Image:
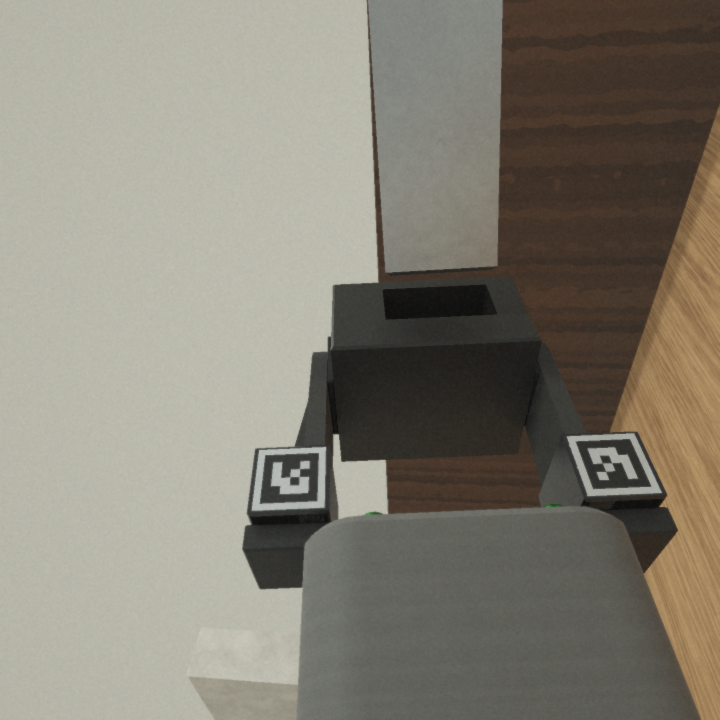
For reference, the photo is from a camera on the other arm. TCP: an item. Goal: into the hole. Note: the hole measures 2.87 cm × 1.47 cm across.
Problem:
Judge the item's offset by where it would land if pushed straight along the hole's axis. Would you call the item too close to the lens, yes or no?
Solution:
No
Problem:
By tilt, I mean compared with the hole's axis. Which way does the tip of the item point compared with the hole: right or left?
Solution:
Right
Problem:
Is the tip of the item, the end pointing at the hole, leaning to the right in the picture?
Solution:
Yes
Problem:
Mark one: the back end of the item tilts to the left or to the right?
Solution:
left
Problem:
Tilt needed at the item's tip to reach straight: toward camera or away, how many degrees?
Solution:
Away, 15°
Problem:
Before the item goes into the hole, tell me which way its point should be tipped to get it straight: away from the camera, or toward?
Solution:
Away
